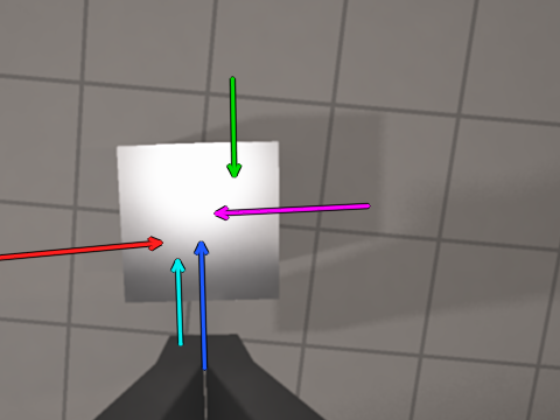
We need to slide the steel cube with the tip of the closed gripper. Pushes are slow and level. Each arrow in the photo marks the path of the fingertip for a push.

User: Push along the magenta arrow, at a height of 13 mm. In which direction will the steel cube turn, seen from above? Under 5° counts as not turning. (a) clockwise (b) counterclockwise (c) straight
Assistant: c
